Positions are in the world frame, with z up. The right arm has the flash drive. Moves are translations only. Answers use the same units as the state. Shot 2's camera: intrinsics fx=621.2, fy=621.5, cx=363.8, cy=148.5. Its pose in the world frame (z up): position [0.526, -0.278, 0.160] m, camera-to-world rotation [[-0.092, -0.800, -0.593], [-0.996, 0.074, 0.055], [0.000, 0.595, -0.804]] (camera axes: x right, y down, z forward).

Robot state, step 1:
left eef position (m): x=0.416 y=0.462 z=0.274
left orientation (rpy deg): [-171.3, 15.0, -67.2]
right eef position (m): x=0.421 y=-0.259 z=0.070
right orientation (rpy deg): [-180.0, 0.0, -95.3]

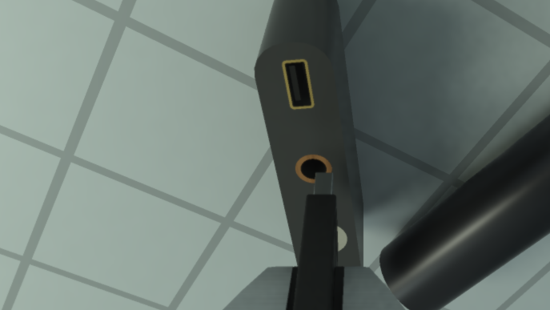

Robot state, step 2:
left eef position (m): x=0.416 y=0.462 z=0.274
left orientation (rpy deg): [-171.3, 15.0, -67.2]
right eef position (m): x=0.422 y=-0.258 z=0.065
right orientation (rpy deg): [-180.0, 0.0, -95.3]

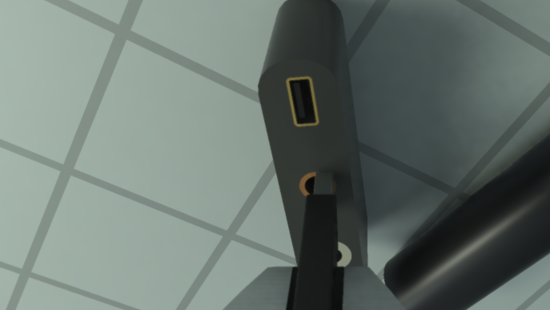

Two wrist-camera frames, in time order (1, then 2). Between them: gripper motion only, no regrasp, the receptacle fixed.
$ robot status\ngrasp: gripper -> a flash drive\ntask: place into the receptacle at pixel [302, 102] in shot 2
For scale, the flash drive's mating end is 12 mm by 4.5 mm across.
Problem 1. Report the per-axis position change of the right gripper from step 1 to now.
x=0.001 y=0.001 z=-0.005
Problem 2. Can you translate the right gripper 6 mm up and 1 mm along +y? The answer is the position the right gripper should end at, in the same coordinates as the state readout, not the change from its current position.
x=0.422 y=-0.257 z=0.071
